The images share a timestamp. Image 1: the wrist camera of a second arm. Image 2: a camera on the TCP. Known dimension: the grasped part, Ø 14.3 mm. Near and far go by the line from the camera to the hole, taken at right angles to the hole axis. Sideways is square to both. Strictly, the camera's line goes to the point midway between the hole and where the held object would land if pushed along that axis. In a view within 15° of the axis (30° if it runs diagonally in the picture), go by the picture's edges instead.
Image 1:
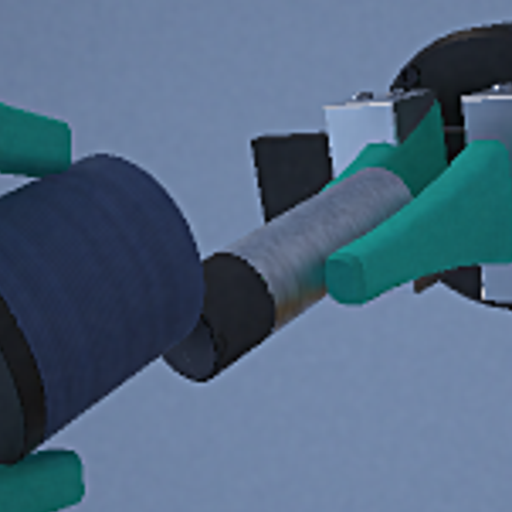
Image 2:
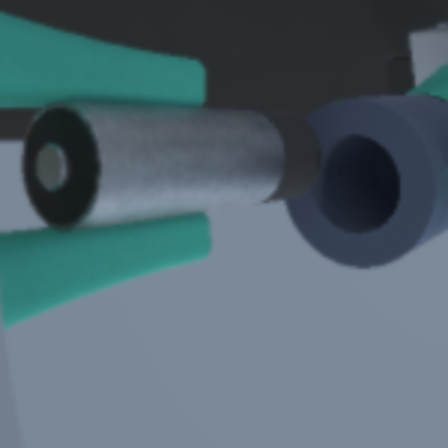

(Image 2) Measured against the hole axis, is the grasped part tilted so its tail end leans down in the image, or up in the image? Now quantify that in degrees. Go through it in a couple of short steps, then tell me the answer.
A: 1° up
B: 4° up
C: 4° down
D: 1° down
Tip at [285, 156]
50 mm back along its center line: [57, 166]
If it were straight, that would be at [59, 202]
The difference has a component of 34.7 px up in the image
At about 9.16 px/mm, that's 34.7 / 9.16 = 3.8 mm
Its tail end leans asin(3.8 / 50) = 4° that way, so its tip points down in the image
Answer: B
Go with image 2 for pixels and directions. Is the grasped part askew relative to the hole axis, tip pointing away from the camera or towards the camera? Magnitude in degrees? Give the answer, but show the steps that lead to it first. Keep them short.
Tip at [285, 156]
50 mm back along its center line: [57, 166]
If it were straight, that would be at [59, 202]
The difference has a component of 4.9 px towards the camera
At about 5.73 px/mm, that's 4.9 / 5.73 = 0.9 mm
Its tail end leans asin(0.9 / 50) = 1° that way, so its tip points away from the camera
Answer: away, 1°
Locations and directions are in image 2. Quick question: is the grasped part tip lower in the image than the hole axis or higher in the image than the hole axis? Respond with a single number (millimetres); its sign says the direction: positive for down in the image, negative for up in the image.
-7.2
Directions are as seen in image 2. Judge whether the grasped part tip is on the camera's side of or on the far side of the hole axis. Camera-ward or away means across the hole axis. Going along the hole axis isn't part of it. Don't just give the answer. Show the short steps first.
Image 2: tip at [285, 156], hole at [354, 184]
Image 1: tip at [179, 336], hole at [124, 253]
Let g be the gap along the axis, d the offset away from image 2's camera, and s the offset downward in image 2
s ≈ -7.2 mm
In image 2 it looks 9.7 mm out along the axis: 0.45 g + 0.89 d + 0.06 s = 9.7
In image 1 it looks 0.9 mm out along the axis: 0.79 g - 0.31 d - 0.53 s = 0.9
Solving: g = 0.6 mm, d = 11.1 mm
Answer: far side
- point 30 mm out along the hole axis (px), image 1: [256, 179]
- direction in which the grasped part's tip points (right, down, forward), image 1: [-0.54, 0.44, -0.72]
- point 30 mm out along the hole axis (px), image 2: [251, 216]
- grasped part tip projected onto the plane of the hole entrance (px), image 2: [287, 155]
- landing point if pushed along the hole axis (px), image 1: [176, 338]
